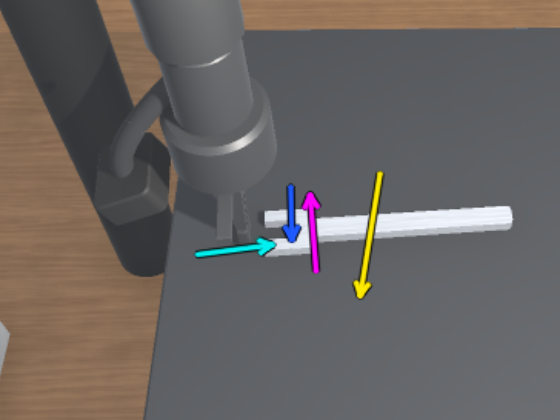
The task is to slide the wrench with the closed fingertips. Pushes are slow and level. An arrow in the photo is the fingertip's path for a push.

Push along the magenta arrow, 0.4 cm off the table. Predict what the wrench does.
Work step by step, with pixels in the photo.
The push goes from (316, 270) to (310, 194).
In the photo, it goes mostly up.
The center of mass is at (377, 226).
The push's line passes left of the center of mass.
Pushing up, left of the center of mass, turns it clockwise.
Answer: It slides, and turns clockwise by about 30° (seen from above).
